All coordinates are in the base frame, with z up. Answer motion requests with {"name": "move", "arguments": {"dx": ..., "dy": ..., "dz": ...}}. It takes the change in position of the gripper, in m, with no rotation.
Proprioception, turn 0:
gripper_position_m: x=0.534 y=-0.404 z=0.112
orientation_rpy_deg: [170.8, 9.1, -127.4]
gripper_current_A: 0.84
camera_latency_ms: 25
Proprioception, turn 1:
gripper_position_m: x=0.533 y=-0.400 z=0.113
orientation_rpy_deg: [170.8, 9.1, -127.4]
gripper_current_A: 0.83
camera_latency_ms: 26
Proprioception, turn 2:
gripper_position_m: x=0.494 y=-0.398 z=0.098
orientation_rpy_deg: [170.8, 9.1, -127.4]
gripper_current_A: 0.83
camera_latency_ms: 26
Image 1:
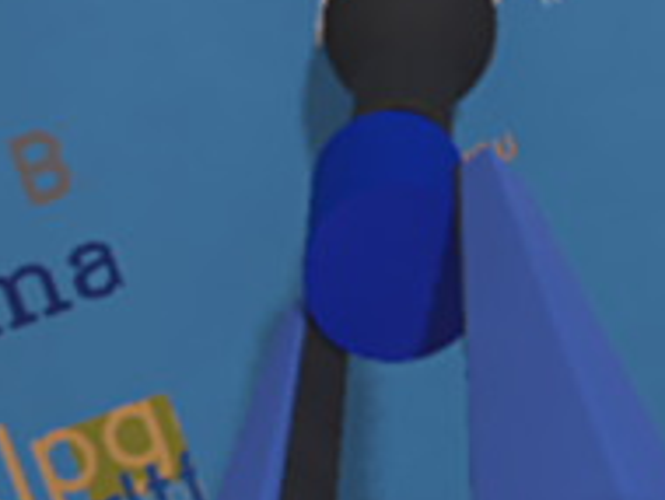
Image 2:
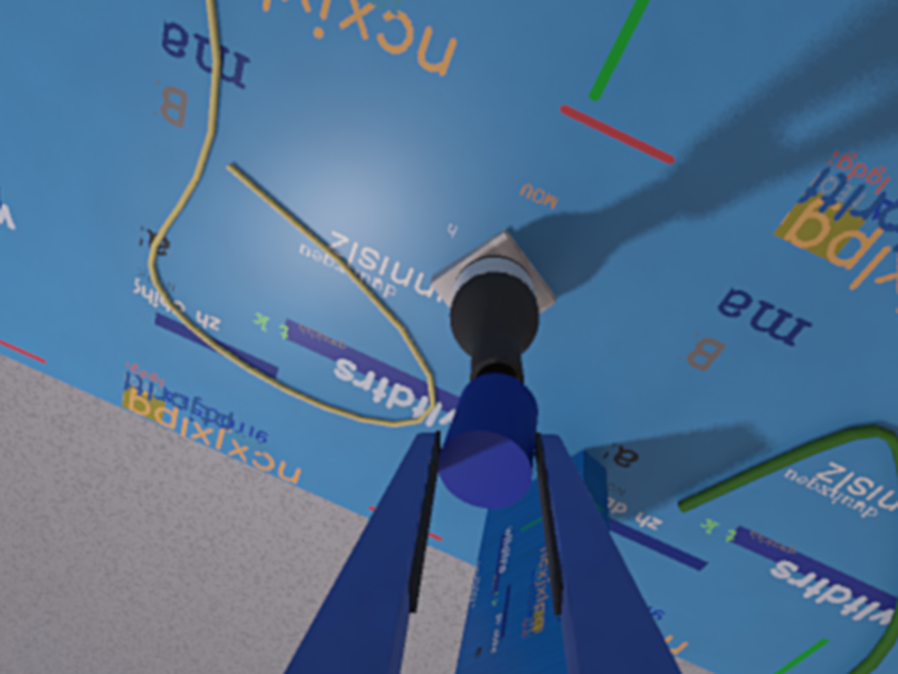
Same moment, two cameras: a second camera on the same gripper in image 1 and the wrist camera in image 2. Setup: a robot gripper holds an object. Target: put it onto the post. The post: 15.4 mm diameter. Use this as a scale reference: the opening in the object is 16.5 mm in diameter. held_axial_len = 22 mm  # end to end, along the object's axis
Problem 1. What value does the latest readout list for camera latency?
26 ms
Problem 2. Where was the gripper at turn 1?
x=0.533 y=-0.400 z=0.113
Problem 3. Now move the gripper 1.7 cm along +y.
{"name": "move", "arguments": {"dx": 0.000, "dy": 0.017, "dz": 0.000}}
